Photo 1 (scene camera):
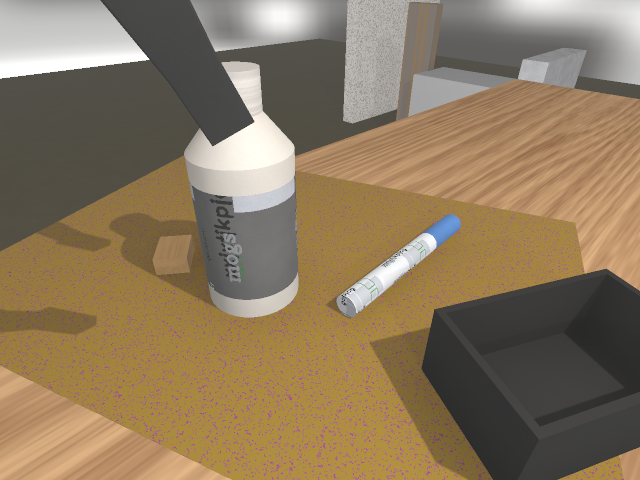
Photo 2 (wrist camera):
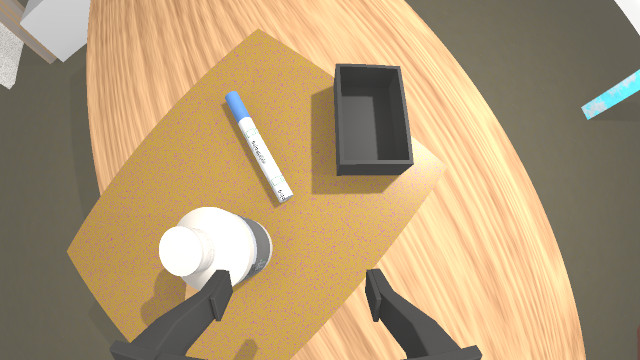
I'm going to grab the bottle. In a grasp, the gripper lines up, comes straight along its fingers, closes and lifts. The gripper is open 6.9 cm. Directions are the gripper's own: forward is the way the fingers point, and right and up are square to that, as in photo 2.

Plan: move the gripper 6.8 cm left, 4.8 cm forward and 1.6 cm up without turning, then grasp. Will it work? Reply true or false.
true

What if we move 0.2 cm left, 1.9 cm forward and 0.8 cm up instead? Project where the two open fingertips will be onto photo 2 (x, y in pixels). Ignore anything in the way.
[234, 251] and [356, 250]

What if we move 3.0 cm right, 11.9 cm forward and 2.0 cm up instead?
[298, 187] and [375, 185]

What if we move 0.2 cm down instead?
[232, 284] and [365, 284]

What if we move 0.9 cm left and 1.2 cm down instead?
[219, 298] and [347, 299]

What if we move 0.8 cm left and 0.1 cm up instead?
[217, 279] and [350, 280]

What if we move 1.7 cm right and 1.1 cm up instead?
[261, 263] and [400, 259]

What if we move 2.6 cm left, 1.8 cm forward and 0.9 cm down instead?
[200, 275] and [314, 279]
